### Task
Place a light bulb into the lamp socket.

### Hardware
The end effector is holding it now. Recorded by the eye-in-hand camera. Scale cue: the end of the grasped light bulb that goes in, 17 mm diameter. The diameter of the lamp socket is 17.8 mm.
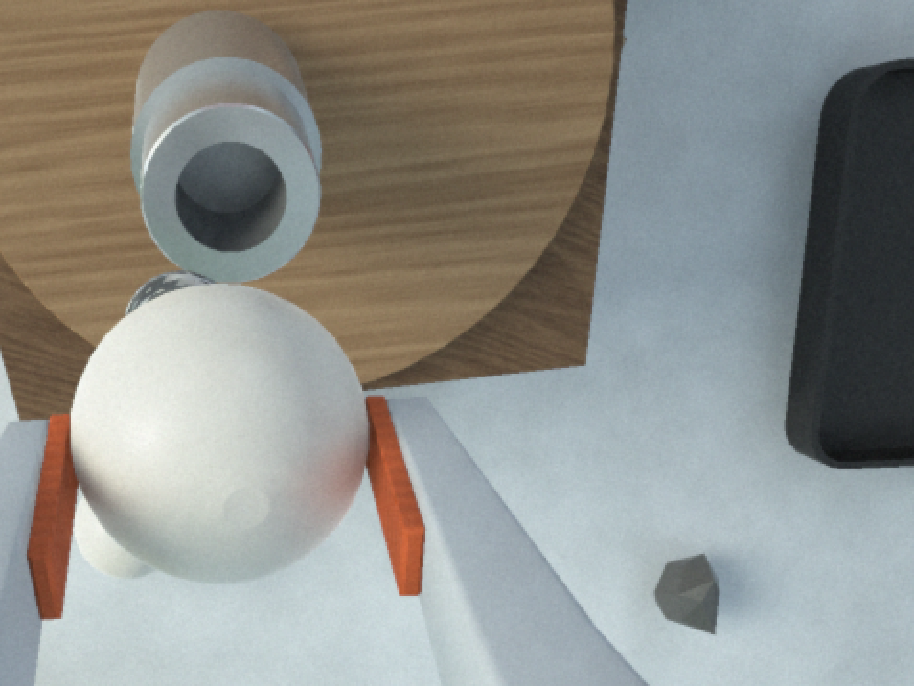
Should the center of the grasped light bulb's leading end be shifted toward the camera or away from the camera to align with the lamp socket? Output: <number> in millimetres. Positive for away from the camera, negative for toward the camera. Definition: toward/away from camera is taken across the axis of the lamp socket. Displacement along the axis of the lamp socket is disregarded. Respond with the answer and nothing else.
-8
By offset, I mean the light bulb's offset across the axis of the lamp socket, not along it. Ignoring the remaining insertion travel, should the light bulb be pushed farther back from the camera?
No.
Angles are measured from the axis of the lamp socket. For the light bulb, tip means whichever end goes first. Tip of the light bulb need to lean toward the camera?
Yes
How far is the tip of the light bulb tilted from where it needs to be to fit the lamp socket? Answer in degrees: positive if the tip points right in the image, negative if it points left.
-7.4°
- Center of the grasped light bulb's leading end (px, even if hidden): (179, 325)
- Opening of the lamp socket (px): (231, 198)
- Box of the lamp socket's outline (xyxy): [175, 141, 286, 252]
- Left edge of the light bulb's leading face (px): (126, 330)
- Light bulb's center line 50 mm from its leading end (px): (238, 486)
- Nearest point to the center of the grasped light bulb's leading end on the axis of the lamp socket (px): (238, 267)
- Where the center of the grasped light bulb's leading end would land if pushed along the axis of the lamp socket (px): (178, 252)
